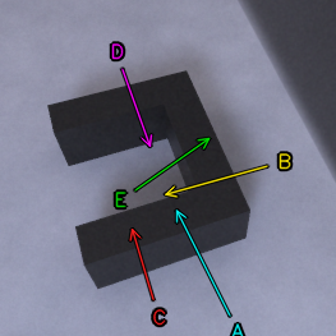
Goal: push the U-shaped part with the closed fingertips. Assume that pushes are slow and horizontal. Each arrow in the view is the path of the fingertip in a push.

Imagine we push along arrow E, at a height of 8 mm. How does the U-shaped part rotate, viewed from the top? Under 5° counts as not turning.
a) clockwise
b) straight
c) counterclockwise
b
